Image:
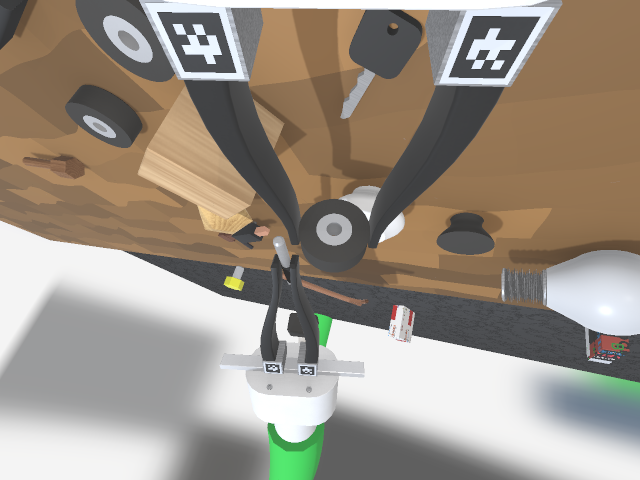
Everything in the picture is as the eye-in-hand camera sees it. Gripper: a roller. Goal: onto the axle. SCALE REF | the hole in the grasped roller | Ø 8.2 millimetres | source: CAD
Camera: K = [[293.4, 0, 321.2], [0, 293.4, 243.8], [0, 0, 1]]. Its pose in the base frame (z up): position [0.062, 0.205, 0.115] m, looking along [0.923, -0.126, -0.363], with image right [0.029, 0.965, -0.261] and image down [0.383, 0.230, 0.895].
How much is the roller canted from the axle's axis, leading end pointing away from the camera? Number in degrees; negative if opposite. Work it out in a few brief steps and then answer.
Leading end at x=333, y=242
10 mm back along its center line: x=334, y=234
If it were straight, that would be at x=334, y=234
The difference has a component of 0.0 px away from the camera
At about 1.65 px/mm, that's 0.0 / 1.65 = 0.0 mm
Its rear end leans asin(0.0 / 10) = 0° that way
Final answer: 0
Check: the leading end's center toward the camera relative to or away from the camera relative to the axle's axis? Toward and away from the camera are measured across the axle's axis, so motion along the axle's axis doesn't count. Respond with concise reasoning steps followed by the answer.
Leading end at x=333, y=242, axle at x=278, y=240
Gap along the axis ≈ 2.1 mm
Pushed straight on, it lands at x=333, y=243
Its miss has a component of 12.0 px toward the camera
Scale that way ≈ 1.54 px/mm
Offset = 12.0 / 1.54 = 7.8 mm
Final answer: toward
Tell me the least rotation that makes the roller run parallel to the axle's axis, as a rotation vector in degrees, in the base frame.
[0, 0, 0]
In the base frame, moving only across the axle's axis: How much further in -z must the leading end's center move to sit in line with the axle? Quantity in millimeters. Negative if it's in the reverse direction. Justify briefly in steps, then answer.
Move right ≈ -31.6 mm, along [0.02, 0.91, -0.42]
Move away from the camera ≈ 7.7 mm, along [0.04, -0.42, -0.91]
z: -31.6 × -0.42 + 7.7 × -0.91 = 6.3 mm
Final answer: -6.3
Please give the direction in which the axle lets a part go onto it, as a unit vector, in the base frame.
[1.00, 0.00, 0.04]
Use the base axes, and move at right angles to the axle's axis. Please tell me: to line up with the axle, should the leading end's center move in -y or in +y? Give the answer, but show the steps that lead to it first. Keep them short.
Move right ≈ -31.6 mm, along [0.02, 0.91, -0.42]
Move away from the camera ≈ 7.7 mm, along [0.04, -0.42, -0.91]
y: -31.6 × 0.91 + 7.7 × -0.42 = -32.0 mm
Final answer: -y
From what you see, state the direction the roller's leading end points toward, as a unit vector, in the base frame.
[1.00, 0.00, 0.04]
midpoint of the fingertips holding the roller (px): x=334, y=235
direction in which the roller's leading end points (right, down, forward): [0.02, 0.42, 0.91]
